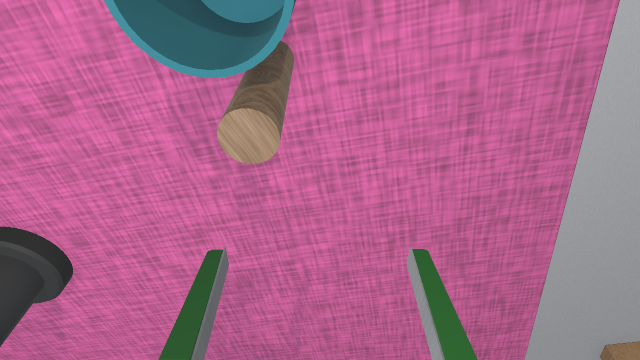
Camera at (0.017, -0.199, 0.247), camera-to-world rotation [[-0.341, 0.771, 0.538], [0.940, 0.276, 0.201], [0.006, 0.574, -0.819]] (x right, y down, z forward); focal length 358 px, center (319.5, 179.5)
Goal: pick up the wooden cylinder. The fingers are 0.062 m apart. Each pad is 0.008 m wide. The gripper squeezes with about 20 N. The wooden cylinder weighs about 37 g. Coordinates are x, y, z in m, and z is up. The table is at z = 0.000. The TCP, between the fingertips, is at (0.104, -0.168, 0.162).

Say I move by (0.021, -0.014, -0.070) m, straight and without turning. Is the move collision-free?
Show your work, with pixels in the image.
Path of the gripper's tip: (317, 255) to (280, 176)
Height above the table: 0.162 m to 0.092 m
Nothing is in the way.
Answer: Yes
